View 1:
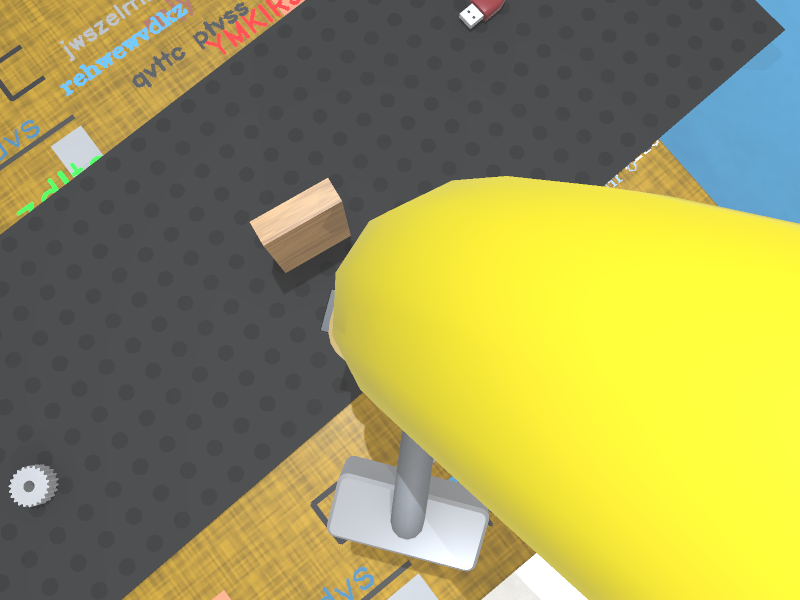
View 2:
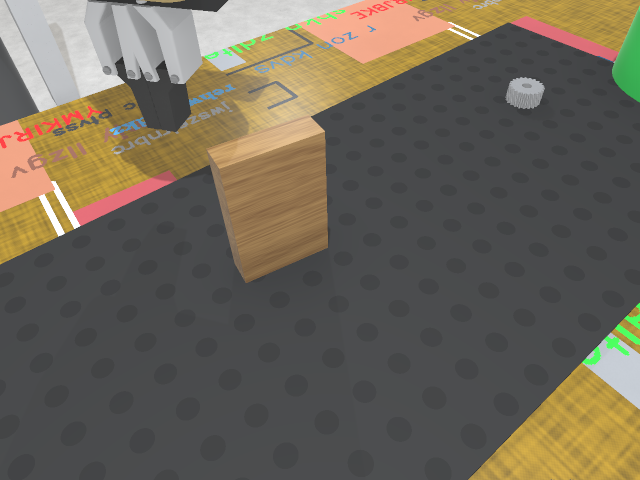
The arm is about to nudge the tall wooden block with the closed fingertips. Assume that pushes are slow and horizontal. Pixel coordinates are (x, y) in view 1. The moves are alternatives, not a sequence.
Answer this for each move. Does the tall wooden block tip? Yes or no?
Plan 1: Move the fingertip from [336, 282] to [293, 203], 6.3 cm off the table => Yes
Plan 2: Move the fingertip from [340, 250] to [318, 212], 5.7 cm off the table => Yes
